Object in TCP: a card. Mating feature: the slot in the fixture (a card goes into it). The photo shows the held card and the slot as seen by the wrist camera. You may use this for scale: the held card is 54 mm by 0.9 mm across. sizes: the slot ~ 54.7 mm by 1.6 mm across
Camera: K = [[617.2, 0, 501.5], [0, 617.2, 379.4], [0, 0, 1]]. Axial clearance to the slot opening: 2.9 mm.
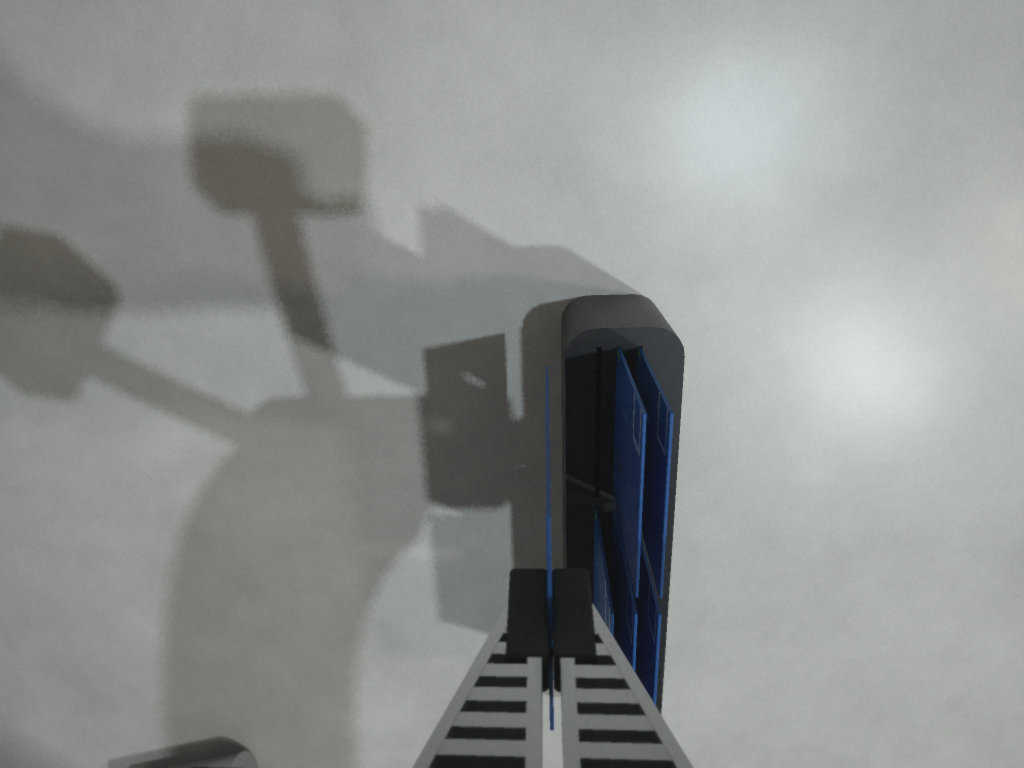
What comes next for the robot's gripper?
Shift the card 0.0169 m right and 0.0030 m to the near side. Then push it straight in.
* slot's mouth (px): [597, 425]
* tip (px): [548, 442]
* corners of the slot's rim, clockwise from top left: [596, 349], [601, 349], [599, 495], [594, 495]
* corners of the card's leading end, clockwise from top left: [545, 370], [548, 369], [550, 509], [548, 509]
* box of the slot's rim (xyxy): [594, 349, 601, 495]
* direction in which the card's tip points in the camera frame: [0.07, -0.35, 0.93]
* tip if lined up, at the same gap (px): [598, 429]
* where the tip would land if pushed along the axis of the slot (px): [548, 438]
